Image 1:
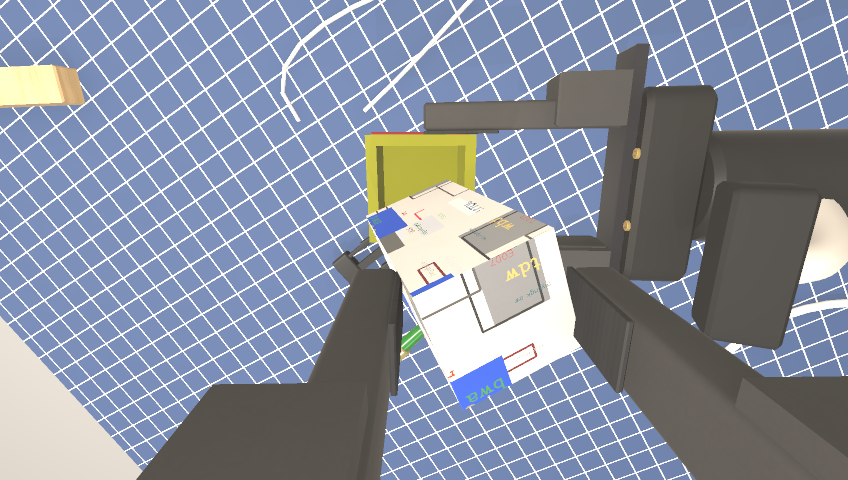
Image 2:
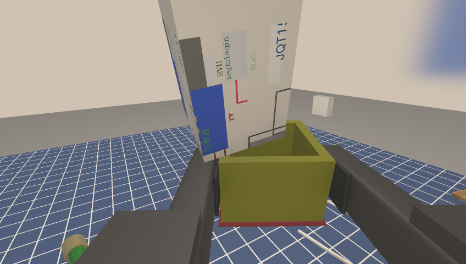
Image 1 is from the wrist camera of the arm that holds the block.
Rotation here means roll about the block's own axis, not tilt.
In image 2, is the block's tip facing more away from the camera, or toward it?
Away
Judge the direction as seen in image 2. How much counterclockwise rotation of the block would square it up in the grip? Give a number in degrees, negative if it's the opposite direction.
-21
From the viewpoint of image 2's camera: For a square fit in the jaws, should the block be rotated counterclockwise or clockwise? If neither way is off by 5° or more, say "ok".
Clockwise
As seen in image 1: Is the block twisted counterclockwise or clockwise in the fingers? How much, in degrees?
Counterclockwise, 21°
